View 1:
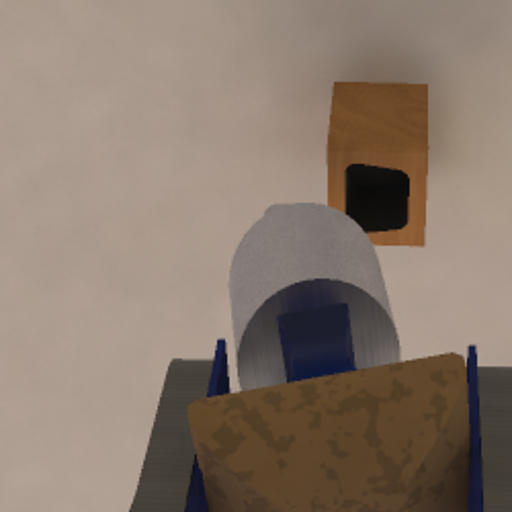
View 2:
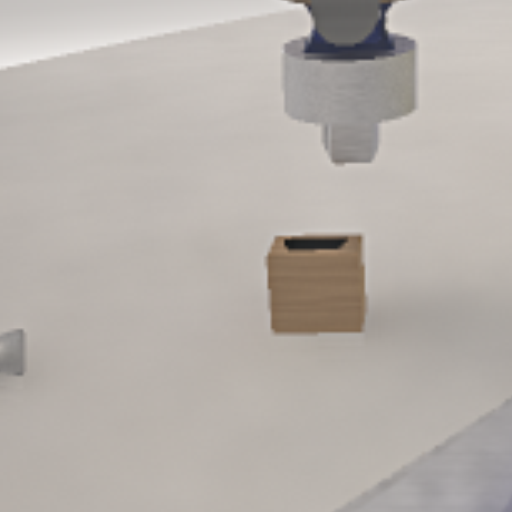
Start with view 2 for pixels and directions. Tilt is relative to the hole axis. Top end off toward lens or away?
toward

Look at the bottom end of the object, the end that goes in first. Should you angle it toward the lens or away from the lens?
toward

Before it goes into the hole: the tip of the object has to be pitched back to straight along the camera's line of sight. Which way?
Toward the lens

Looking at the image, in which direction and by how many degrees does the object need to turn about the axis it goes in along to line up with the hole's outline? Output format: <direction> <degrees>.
clockwise 5

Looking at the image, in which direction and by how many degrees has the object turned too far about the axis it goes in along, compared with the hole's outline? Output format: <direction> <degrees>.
counterclockwise 5

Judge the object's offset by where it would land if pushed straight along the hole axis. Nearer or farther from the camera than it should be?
farther

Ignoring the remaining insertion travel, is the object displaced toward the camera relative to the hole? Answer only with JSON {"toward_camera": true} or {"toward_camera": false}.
{"toward_camera": false}

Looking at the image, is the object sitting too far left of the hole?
No
